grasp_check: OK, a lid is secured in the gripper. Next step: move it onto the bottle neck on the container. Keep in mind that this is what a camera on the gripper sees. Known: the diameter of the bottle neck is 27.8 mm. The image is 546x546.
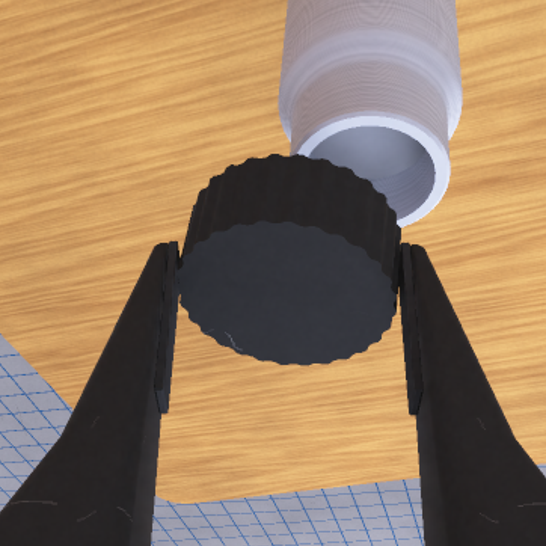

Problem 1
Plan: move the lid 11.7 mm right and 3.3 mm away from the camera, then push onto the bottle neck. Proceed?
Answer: Not yet. Swing the lid's back end 3° right, pivoting on its leading end. Then make that move, and guide it straight on.
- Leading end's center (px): (295, 235)
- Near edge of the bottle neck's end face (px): (373, 116)
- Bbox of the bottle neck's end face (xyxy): [292, 116, 446, 232]
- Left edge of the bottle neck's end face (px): (291, 176)
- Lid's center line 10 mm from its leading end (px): (288, 283)
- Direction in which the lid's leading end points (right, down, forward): [0.11, -0.82, 0.56]
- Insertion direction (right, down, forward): [0.05, -0.83, 0.56]
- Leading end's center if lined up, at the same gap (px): (367, 252)
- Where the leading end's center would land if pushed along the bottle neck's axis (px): (300, 161)
